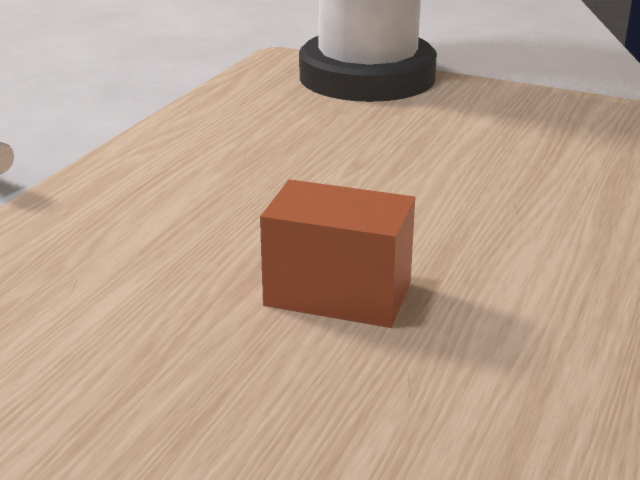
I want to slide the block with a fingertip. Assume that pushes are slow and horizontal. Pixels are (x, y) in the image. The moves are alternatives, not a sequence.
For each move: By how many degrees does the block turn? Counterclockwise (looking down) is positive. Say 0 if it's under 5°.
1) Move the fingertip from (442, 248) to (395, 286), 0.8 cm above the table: -27
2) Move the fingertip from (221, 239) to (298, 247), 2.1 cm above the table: 0
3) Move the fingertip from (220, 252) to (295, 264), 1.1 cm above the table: 0
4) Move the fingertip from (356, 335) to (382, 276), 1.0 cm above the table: 38
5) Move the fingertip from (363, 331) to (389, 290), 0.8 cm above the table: 32
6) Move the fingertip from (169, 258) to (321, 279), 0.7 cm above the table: 0
